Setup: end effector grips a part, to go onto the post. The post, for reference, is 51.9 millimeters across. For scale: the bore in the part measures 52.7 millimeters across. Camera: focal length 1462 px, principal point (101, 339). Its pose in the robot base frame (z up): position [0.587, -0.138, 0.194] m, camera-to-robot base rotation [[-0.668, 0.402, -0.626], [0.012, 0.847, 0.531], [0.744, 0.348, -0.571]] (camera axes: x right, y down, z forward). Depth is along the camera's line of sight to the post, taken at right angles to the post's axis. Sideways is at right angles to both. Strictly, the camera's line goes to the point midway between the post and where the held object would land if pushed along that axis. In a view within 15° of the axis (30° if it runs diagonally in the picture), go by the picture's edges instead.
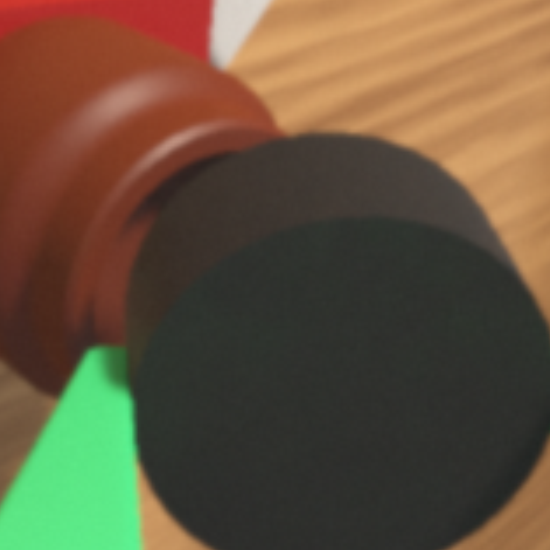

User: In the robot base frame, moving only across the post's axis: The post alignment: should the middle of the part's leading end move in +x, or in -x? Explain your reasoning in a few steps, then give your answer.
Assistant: Move down in the image ≈ 4.6 mm, along [0.64, 0.76, -0.14]
Move away from the camera ≈ -0.5 mm, along [-0.73, 0.65, 0.20]
x: 4.6 × 0.64 + -0.5 × -0.73 = 3.3 mm
Answer: +x
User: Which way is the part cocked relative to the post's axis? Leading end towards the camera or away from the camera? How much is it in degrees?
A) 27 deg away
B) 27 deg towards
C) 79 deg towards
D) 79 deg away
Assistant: A
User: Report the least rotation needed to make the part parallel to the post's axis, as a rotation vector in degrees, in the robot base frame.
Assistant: [-2, -33, -1]
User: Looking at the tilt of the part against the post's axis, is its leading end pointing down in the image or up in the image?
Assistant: Up
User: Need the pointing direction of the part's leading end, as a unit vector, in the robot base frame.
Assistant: [-0.73, 0.05, -0.68]
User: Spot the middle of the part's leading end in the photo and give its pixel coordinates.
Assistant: (313, 309)
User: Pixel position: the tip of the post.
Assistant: (206, 280)
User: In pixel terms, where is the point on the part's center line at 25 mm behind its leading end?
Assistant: (341, 399)
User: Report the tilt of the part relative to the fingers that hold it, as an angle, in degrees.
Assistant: 0 deg
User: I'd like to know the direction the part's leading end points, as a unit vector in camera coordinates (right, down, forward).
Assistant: [-0.02, -0.49, 0.87]
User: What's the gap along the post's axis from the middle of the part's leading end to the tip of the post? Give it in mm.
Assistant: 21.2 mm
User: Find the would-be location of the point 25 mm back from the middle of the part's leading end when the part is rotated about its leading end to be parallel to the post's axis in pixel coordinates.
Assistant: (437, 383)
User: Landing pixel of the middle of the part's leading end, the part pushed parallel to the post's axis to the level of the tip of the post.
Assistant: (224, 255)
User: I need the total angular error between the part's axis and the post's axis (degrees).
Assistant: 33 deg
